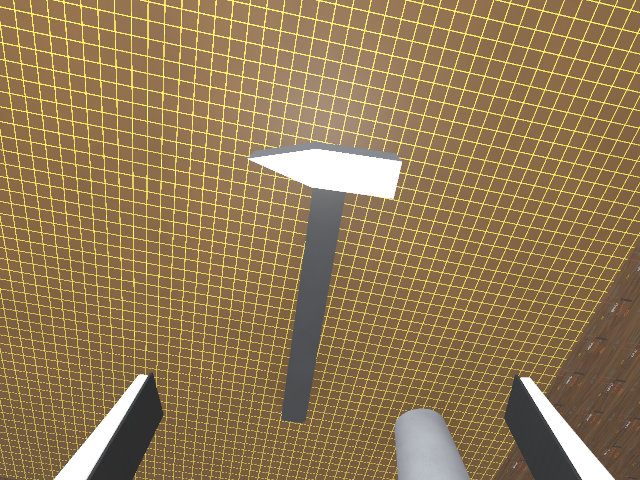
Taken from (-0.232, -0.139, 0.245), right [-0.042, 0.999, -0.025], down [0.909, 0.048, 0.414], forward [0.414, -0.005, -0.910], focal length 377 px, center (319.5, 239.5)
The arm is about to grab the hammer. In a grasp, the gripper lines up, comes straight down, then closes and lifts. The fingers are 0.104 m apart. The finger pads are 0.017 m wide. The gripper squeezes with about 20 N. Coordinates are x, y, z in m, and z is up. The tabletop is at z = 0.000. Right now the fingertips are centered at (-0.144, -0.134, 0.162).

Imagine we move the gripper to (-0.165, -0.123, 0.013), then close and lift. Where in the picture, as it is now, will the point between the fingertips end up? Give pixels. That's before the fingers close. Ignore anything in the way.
(350, 186)

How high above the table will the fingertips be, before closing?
0.013 m

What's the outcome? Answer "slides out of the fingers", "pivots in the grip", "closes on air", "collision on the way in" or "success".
success

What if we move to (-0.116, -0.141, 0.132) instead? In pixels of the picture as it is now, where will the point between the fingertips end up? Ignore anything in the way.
(309, 386)

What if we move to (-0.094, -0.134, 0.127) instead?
(325, 415)

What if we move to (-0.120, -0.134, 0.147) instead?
(327, 411)

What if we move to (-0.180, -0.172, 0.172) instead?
(178, 308)

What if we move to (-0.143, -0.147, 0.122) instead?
(299, 314)

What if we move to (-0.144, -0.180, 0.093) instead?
(232, 272)

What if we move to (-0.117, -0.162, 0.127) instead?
(260, 372)

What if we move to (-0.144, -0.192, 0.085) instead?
(212, 263)
